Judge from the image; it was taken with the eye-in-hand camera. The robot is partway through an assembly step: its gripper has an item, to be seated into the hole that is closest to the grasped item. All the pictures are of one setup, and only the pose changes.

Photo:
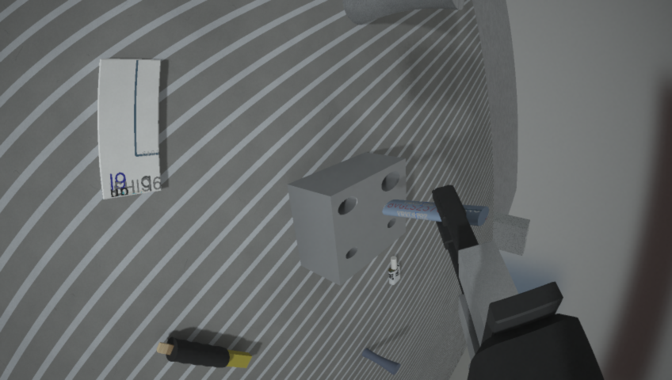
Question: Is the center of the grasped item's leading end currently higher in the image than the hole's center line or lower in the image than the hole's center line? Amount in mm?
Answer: 6.5 mm higher

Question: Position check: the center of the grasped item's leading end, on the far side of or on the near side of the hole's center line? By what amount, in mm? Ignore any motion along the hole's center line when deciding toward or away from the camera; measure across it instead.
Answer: 4.2 mm to the far side

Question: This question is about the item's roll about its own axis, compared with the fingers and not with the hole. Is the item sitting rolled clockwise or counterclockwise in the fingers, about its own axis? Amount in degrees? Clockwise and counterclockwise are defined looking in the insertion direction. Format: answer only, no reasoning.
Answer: 18° clockwise

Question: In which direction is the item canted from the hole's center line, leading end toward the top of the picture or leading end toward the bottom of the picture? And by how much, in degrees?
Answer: 7° down

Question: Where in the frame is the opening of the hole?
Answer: (348, 205)

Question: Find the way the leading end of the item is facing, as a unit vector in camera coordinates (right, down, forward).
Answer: [-0.67, -0.04, 0.74]

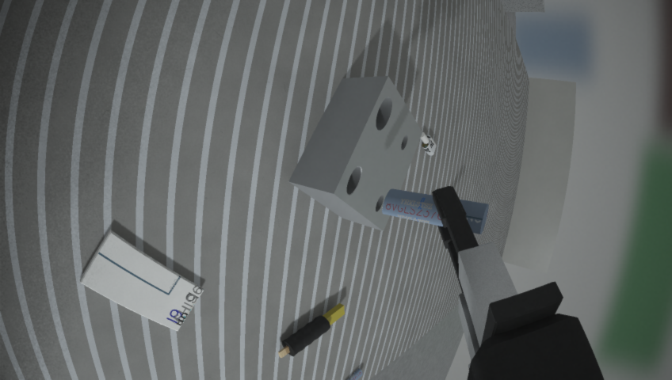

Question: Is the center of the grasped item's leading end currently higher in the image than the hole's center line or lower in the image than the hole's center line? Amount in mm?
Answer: 7.8 mm lower

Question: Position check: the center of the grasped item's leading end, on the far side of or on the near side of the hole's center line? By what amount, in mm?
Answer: 7.0 mm to the far side

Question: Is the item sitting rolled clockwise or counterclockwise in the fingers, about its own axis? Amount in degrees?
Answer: 23° counterclockwise

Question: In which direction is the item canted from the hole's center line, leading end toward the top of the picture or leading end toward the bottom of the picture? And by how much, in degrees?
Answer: 3° down

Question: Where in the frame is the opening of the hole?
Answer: (354, 180)

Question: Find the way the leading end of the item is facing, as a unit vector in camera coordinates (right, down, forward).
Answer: [-0.74, -0.13, 0.66]

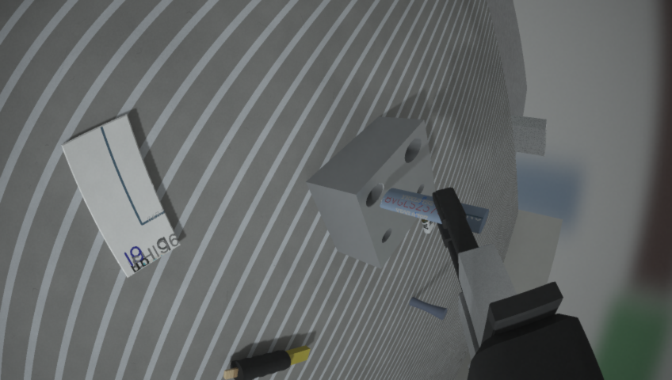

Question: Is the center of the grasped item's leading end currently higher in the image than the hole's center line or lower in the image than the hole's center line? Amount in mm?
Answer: 0.0 mm

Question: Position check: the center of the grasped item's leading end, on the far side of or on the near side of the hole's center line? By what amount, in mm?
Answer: 0.0 mm

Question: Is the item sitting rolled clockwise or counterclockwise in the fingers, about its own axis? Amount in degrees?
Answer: 0°

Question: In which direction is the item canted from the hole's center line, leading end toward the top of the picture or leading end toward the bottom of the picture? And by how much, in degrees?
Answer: 0°

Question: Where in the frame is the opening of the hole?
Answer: (375, 194)

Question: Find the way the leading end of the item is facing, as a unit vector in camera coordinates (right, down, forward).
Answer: [-0.74, -0.18, 0.64]
